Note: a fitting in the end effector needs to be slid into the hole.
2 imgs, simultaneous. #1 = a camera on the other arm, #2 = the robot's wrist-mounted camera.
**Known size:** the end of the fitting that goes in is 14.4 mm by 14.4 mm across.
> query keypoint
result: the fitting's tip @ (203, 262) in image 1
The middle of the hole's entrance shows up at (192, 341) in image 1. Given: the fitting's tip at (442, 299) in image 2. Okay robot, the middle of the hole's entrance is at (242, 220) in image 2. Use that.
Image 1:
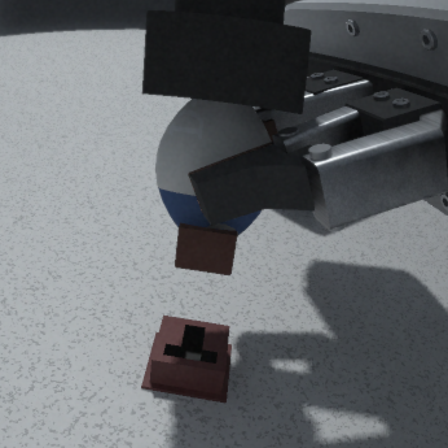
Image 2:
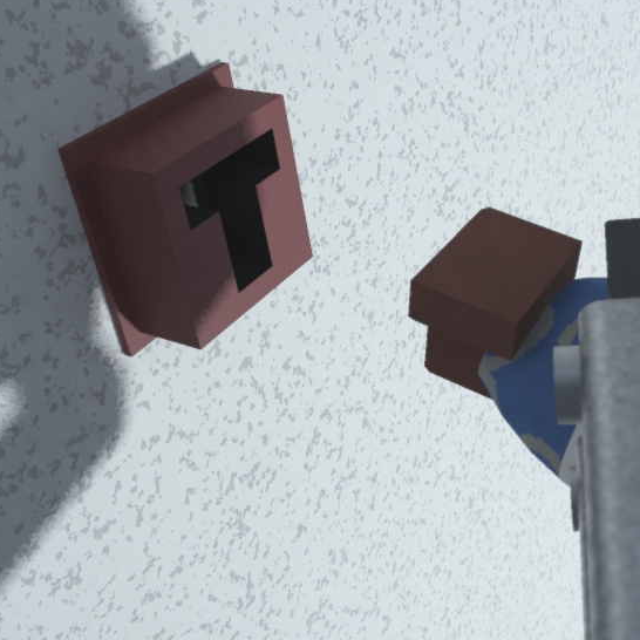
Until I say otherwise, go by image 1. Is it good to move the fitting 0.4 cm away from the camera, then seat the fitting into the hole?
No. That move goes the wrong way. Tilt the fitting's back end 11° towards the camera, pivoting on its tip. Shift the fitting 0.4 cm towards the camera. Then slide it straight in.

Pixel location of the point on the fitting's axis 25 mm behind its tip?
(215, 168)

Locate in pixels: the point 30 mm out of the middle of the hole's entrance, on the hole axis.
(205, 250)

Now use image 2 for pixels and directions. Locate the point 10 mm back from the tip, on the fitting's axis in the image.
(534, 337)

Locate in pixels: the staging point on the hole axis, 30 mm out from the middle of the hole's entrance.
(496, 272)

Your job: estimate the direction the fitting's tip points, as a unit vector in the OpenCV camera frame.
[-0.87, -0.36, 0.33]

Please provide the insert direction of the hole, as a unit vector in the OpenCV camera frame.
[-0.87, -0.20, 0.45]

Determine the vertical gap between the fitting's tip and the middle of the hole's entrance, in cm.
2.4

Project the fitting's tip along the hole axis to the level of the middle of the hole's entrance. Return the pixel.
(251, 256)

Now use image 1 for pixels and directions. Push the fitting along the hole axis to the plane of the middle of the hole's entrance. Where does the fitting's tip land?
(194, 332)
